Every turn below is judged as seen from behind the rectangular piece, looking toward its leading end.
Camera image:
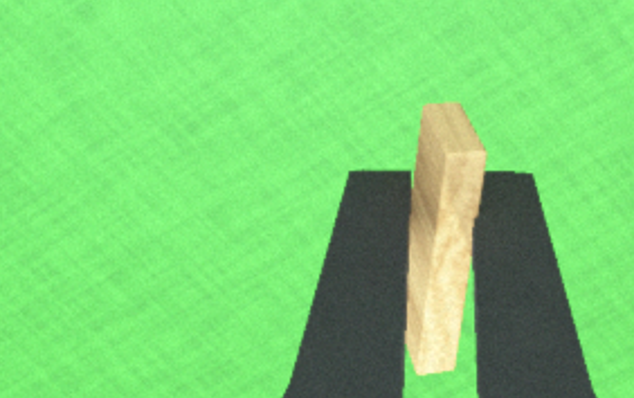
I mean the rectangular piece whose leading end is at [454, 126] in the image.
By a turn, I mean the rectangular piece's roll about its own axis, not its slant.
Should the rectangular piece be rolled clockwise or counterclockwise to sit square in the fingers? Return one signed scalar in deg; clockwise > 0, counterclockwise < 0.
-17

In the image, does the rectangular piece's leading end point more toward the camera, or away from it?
Toward

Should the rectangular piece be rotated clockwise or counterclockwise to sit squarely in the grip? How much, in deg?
Counterclockwise, 17 degrees
